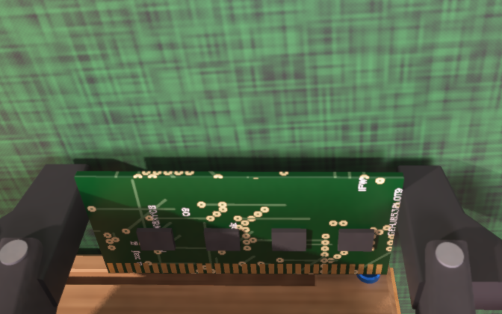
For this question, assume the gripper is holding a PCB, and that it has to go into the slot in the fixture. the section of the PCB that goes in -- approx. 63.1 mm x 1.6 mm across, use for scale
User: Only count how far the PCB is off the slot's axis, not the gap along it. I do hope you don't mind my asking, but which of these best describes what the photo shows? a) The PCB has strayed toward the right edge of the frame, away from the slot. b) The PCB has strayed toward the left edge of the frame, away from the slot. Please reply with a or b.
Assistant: a

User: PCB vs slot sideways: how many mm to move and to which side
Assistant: 16.5 mm, left
